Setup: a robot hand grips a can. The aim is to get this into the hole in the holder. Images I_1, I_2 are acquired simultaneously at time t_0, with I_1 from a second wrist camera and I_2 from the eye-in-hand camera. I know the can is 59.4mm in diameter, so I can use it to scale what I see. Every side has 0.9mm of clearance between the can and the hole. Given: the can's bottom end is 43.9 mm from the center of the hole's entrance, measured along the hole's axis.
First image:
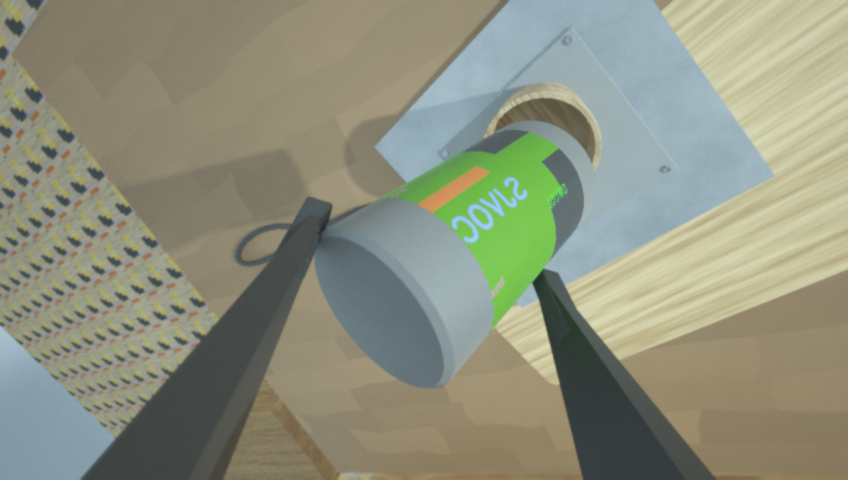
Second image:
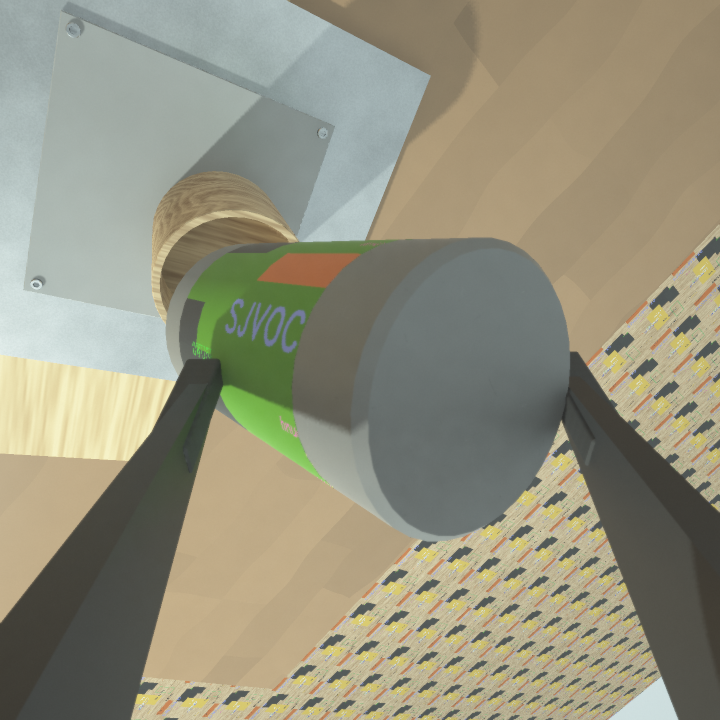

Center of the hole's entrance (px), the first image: [538, 153]
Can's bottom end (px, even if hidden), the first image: [533, 180]
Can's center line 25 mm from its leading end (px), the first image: [508, 202]
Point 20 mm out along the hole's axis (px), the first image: [537, 162]
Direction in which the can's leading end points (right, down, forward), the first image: [0.64, -0.48, 0.60]
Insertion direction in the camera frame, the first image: [0.29, -0.45, 0.85]
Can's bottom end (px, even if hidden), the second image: [249, 328]
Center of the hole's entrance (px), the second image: [236, 288]
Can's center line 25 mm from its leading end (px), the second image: [281, 338]
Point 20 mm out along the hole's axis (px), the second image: [242, 307]
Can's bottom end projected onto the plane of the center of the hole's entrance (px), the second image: [234, 281]
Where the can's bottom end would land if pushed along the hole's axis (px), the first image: [536, 158]
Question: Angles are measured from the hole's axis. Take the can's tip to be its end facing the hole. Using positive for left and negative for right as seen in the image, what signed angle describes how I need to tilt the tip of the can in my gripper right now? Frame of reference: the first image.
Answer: 23°
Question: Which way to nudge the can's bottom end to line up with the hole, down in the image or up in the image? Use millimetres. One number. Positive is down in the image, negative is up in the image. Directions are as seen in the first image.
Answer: -3.0
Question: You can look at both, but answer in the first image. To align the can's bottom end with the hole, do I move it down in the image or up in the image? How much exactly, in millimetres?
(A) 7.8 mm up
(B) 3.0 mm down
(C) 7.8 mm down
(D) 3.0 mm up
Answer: D
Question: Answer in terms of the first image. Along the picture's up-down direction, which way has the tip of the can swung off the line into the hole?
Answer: Upward
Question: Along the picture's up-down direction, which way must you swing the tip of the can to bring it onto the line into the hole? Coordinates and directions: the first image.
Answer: Downward
